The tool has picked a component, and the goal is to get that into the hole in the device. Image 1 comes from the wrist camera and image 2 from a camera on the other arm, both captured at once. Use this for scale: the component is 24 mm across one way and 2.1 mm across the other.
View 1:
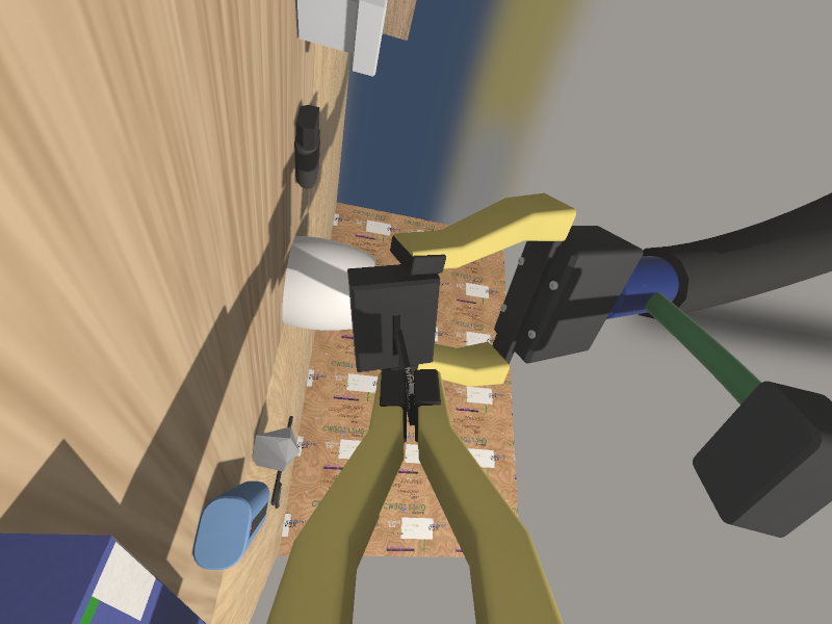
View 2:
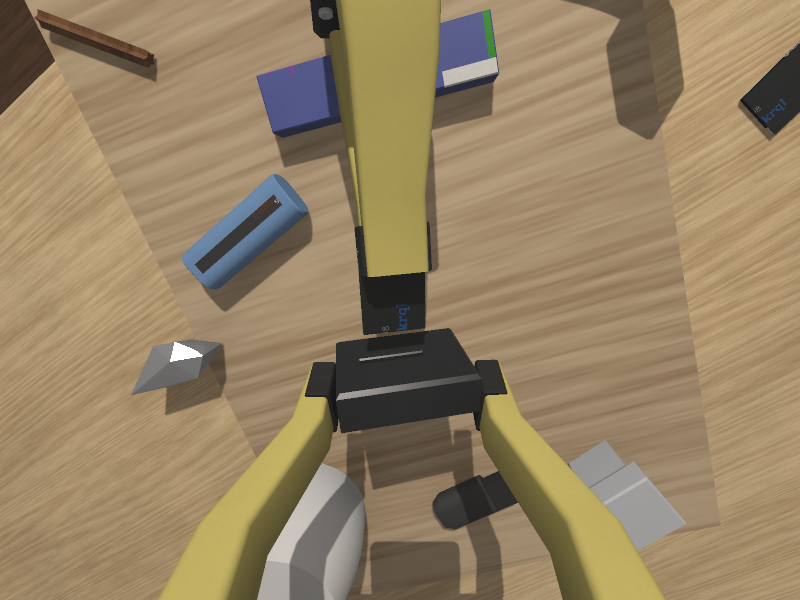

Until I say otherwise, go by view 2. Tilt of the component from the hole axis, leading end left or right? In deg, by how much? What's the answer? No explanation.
1° left
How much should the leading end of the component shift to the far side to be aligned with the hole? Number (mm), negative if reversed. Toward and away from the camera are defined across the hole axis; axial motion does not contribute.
-0.4
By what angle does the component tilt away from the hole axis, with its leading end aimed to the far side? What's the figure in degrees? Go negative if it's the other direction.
-3
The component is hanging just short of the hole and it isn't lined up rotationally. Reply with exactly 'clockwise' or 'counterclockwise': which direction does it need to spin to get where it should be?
clockwise
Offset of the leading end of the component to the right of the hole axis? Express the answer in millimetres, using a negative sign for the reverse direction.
+1.8
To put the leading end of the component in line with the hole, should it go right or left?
left
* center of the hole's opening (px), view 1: [395, 336]
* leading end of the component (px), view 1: [400, 350]
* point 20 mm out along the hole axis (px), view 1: [404, 366]
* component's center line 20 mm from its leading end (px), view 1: [407, 383]
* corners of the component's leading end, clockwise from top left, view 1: [396, 329], [401, 329], [403, 369], [398, 370]
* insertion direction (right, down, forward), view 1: [-0.22, -0.60, 0.77]
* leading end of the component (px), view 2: [394, 330]
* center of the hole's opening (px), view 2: [391, 357]
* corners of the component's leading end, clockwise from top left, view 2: [363, 333], [424, 326], [425, 328], [363, 335]
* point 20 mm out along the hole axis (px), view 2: [388, 311]
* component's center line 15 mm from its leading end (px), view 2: [392, 293]
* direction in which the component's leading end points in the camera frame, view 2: [0.03, 0.94, 0.35]
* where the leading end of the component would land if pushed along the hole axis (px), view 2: [396, 356]
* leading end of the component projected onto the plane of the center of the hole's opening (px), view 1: [395, 333]
